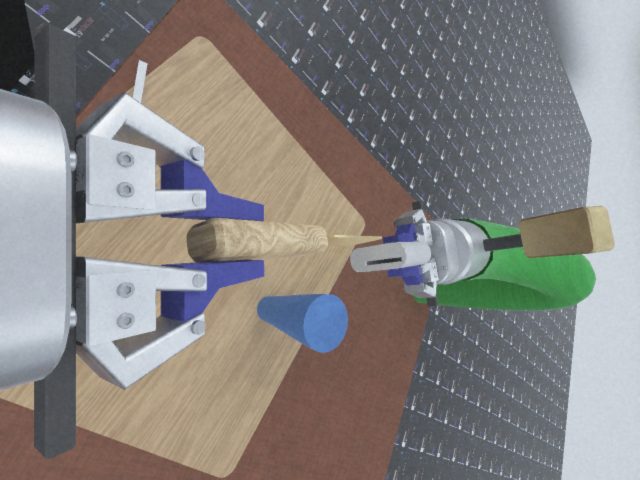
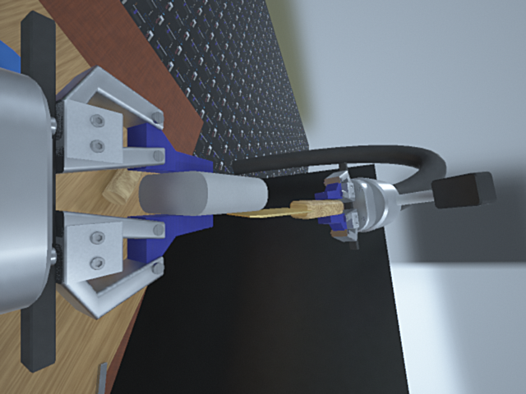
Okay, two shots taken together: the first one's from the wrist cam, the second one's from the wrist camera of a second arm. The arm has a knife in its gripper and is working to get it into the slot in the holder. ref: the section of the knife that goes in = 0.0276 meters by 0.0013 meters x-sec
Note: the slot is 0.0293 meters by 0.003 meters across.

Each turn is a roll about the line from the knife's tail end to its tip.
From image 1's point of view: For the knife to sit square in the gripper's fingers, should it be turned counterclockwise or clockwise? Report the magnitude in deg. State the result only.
11 degrees clockwise
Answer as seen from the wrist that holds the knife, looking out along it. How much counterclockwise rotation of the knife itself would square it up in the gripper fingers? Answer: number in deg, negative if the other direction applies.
-11
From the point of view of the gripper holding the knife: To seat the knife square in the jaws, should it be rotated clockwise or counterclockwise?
clockwise
